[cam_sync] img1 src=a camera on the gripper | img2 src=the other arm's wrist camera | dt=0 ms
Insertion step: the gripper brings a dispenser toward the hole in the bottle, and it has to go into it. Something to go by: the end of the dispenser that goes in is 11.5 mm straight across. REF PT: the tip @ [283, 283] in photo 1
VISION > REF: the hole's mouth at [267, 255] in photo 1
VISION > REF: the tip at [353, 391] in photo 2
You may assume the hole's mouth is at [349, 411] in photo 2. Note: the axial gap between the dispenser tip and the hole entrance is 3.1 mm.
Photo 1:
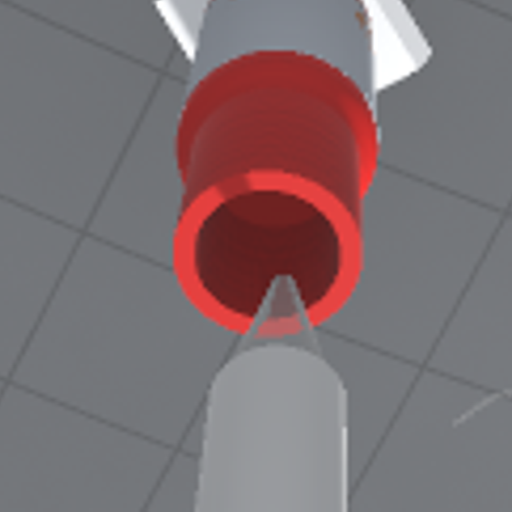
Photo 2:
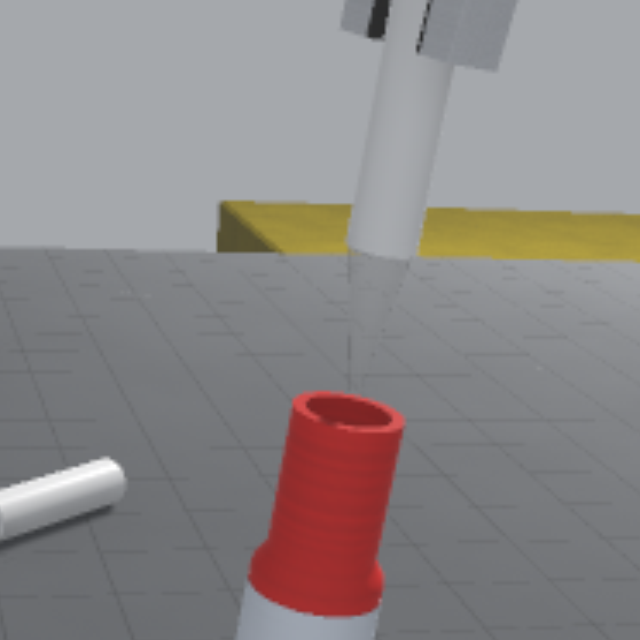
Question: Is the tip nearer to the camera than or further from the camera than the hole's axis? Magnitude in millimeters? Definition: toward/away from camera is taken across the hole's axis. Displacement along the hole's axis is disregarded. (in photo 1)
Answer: Further, 1.9 mm
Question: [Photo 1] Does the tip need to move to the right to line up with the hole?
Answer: No
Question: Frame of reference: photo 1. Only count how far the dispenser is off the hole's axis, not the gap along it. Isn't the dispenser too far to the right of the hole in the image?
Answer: Yes
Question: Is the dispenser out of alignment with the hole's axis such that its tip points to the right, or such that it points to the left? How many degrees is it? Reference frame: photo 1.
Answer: 0°
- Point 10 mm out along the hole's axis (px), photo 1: [263, 293]
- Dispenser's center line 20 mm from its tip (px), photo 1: [279, 367]
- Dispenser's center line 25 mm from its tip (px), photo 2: [378, 261]
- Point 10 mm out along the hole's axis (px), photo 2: [359, 360]
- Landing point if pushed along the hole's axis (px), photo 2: [350, 407]
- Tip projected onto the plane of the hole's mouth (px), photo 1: [284, 271]
